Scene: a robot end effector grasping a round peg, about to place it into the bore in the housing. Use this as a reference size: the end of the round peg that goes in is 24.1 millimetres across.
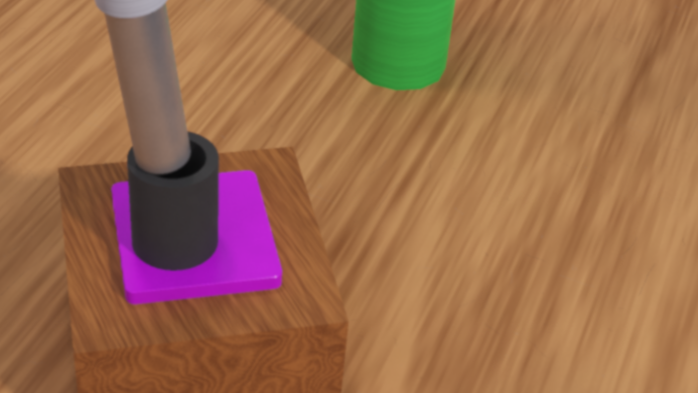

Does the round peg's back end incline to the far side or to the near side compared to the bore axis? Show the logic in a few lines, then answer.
Tip at (162, 154)
50 mm back along its center line: (145, 65)
If it were straight, that would be at (159, 58)
The difference has a component of 5.6 px to the near side
At about 1.4 px/mm, that's 5.6 / 1.4 = 4.0 mm
Its back end leans asin(4.0 / 50) = 5° that way, so its tip points to the far side
Final answer: Near side
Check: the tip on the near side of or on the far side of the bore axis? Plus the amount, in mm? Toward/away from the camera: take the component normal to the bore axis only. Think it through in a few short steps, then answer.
Tip at (162, 154), bore at (173, 157)
Gap along the axis ≈ 4.1 mm
Pushed straight in, it lands at (163, 161)
Its miss has a component of 3.4 px to the near side
Scale that way ≈ 1.44 px/mm
Offset = 3.4 / 1.44 = 2.4 mm
Final answer: 2.4 mm to the near side
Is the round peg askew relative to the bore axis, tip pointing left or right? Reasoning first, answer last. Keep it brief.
Tip at (162, 154)
50 mm back along its center line: (145, 65)
If it were straight, that would be at (159, 58)
The difference has a component of 14.0 px left
At about 2.48 px/mm, that's 14.0 / 2.48 = 5.6 mm
Its back end leans asin(5.6 / 50) = 6° that way, so its tip points right
Final answer: Right
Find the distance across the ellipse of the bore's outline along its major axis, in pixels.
67
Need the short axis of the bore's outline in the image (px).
42
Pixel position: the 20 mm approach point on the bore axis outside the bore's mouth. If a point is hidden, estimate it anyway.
(172, 121)
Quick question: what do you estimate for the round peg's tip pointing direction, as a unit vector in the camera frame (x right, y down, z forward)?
[0.07, 0.70, 0.71]
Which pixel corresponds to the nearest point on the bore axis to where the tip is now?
(172, 150)
